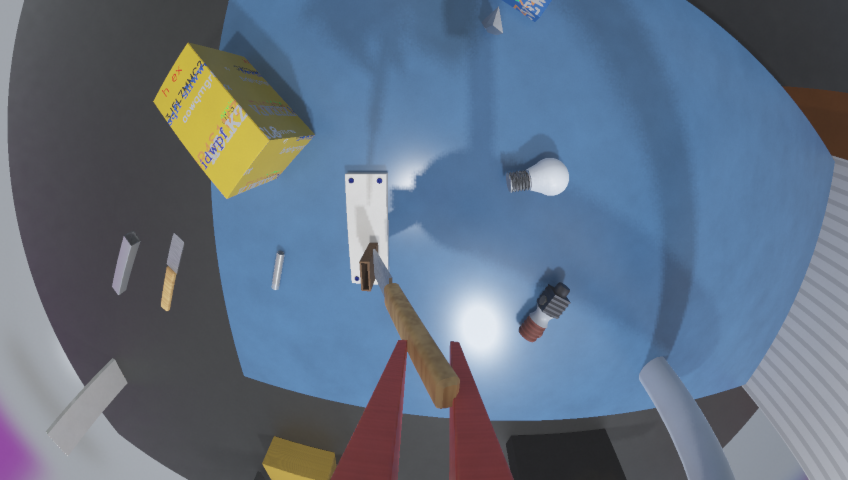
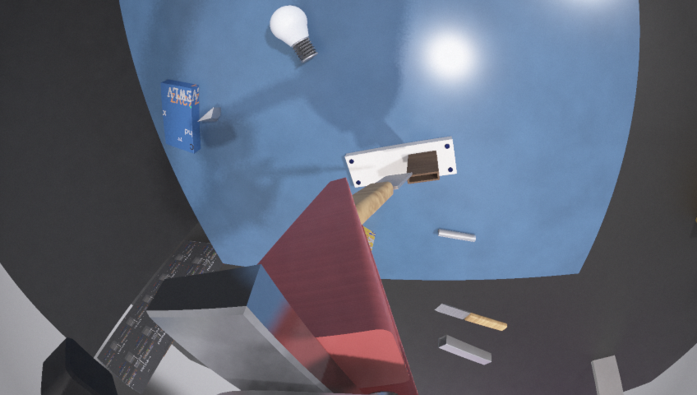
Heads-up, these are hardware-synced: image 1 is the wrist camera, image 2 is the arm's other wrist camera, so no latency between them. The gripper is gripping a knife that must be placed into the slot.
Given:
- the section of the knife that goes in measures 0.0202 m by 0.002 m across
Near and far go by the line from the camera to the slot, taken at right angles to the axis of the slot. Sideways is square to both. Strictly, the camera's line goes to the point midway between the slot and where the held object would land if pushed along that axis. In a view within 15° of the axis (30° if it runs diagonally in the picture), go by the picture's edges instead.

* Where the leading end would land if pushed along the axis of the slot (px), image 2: (400, 170)
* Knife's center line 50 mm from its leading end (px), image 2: (382, 188)

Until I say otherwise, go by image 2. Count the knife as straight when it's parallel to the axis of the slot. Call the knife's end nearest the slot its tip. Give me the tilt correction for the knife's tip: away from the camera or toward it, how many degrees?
Toward the camera, 20°

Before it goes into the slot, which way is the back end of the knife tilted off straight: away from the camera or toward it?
The back end is tilted 20° toward the camera.

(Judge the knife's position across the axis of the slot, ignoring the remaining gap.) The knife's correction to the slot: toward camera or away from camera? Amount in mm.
Away from camera, 5.0 mm.

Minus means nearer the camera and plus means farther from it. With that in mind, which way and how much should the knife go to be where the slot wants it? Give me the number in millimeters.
+5.0 mm
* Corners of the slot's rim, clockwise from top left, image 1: (361, 263), (367, 263), (368, 289), (362, 289)
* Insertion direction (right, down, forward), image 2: [0.23, -0.56, 0.80]

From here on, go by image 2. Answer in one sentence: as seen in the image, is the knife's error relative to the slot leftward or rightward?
Its error is leftward.

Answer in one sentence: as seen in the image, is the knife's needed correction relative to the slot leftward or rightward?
Its needed correction is rightward.
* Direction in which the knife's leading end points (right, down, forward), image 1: [-0.33, -0.28, 0.90]

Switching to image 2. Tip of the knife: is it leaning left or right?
Right.

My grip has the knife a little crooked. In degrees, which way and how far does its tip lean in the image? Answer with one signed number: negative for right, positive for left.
-9°
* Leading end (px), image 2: (400, 174)
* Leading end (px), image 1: (374, 261)
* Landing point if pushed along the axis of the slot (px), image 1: (375, 258)
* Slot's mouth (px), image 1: (365, 276)
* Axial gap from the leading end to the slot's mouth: 6.2 mm
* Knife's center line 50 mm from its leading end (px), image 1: (389, 291)
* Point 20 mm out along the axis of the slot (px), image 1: (359, 289)
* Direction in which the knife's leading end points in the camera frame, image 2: [0.38, -0.24, 0.89]
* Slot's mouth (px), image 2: (423, 178)
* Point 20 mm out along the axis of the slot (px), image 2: (422, 191)

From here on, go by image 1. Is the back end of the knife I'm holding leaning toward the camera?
Yes.

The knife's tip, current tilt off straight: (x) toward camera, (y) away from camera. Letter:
y
